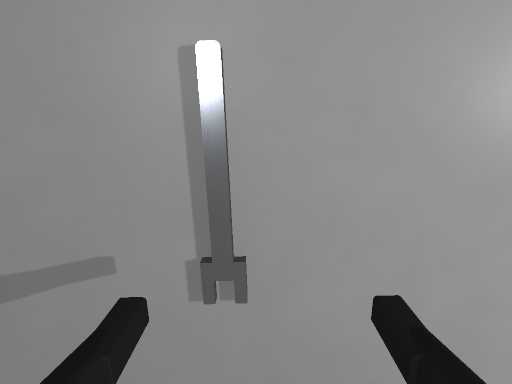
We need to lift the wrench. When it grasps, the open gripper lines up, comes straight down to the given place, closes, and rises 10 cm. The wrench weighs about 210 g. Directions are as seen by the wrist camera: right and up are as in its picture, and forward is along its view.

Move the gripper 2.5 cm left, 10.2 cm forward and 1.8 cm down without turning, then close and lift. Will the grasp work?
Yes
